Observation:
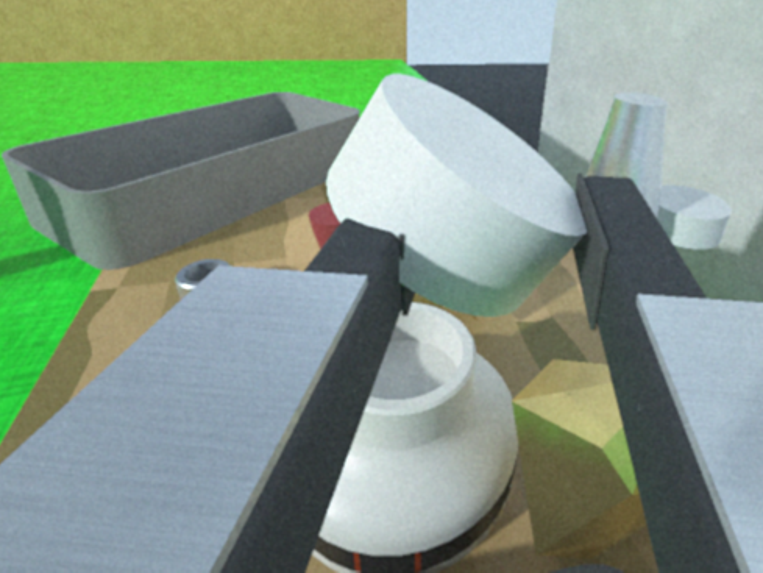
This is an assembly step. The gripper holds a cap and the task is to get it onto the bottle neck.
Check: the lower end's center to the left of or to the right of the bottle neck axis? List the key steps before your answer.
Lower end at (434, 226), bottle neck at (401, 349)
Gap along the axis ≈ 57.8 mm
Pushed straight on, it lands at (430, 399)
Its miss has a component of 29.6 px to the right
Scale that way ≈ 3.26 px/mm
Offset = 29.6 / 3.26 = 9.1 mm
Answer: right
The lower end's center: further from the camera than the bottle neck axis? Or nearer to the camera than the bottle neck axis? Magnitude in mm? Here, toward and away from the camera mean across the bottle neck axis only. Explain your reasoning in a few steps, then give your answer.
Lower end at (434, 226), bottle neck at (401, 349)
Gap along the axis ≈ 57.8 mm
Pushed straight on, it lands at (430, 399)
Its miss has a component of 51.4 px nearer to the camera
Scale that way ≈ 2.5 px/mm
Offset = 51.4 / 2.5 = 20.6 mm
Answer: 20.6 mm nearer
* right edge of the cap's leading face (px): (523, 271)
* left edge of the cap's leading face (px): (328, 173)
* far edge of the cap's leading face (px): (433, 176)
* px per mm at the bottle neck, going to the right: 3.1
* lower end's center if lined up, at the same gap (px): (398, 189)
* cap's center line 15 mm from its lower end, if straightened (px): (435, 168)
